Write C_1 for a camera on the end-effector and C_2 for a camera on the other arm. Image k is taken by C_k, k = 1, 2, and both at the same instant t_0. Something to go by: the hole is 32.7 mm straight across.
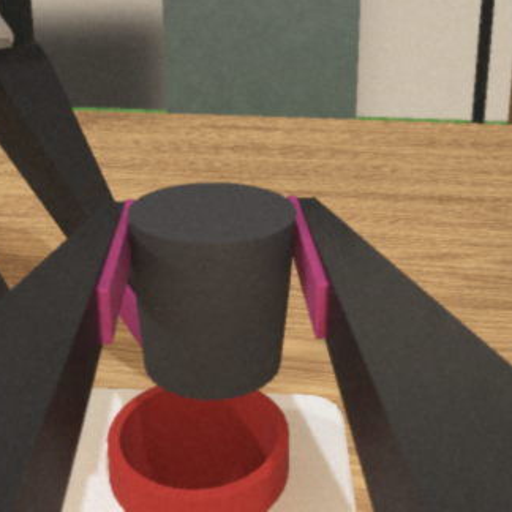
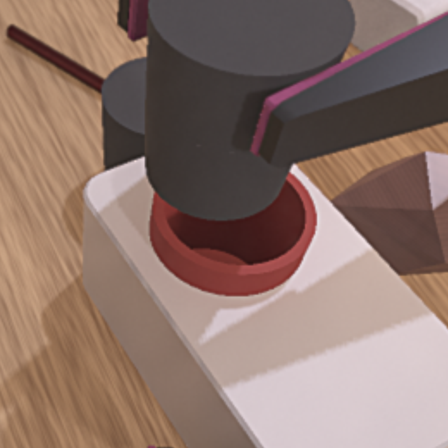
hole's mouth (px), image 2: (234, 208)
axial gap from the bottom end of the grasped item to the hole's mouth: 0.0129 m
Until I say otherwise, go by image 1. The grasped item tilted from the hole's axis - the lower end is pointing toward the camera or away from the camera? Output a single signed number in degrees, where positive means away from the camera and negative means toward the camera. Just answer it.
0
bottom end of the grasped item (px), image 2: (214, 168)
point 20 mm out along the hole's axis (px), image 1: (196, 345)
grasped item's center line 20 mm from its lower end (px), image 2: (234, 82)
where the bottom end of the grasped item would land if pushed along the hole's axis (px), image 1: (213, 410)
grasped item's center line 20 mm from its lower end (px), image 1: (212, 271)
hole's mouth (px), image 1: (198, 430)
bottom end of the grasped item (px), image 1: (212, 357)
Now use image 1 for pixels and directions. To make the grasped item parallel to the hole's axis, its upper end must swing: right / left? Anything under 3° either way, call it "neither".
neither
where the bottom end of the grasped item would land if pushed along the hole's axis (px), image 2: (203, 211)
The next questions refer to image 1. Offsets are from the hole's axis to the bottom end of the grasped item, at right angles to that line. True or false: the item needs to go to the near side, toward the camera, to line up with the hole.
True
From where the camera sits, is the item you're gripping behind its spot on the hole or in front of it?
Behind
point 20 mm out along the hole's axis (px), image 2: (256, 137)
